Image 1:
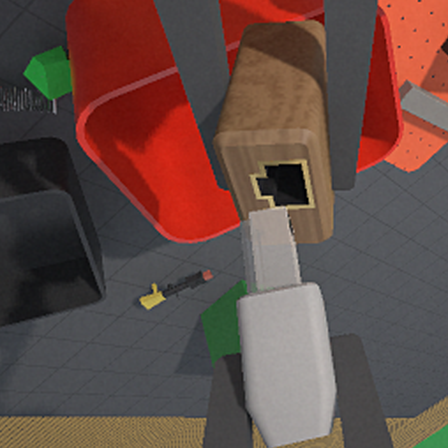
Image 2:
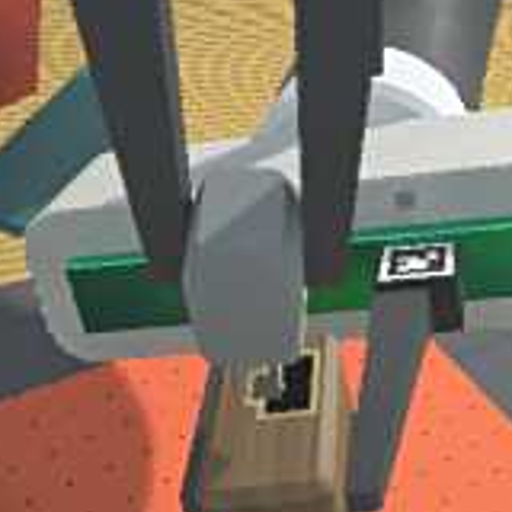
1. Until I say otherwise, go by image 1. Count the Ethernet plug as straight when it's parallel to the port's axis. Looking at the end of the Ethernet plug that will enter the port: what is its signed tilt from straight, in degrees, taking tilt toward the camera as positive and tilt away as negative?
16°
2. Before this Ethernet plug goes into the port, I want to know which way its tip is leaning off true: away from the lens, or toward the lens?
Toward the lens
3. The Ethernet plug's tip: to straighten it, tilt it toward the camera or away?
Away, by 16°.
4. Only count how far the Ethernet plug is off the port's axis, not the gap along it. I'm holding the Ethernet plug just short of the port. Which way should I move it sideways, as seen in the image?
Right.
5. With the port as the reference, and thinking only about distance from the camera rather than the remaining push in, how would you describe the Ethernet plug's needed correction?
Closer to the camera
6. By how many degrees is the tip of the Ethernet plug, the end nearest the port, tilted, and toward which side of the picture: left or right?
14° to the left
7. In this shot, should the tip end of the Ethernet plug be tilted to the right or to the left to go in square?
It should be tilted to the right.
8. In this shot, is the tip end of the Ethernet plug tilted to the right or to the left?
It's tilted to the left.
